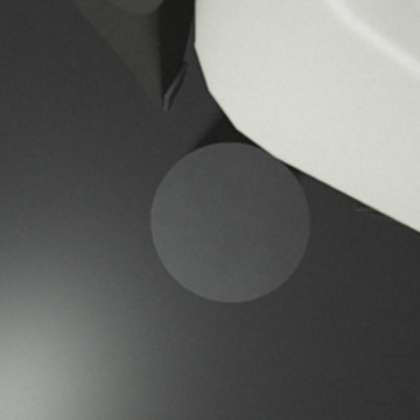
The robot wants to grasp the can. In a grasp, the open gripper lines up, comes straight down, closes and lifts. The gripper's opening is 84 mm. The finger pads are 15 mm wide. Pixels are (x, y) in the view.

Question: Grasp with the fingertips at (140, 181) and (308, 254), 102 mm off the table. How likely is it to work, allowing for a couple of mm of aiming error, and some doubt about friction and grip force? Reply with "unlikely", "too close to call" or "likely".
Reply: likely
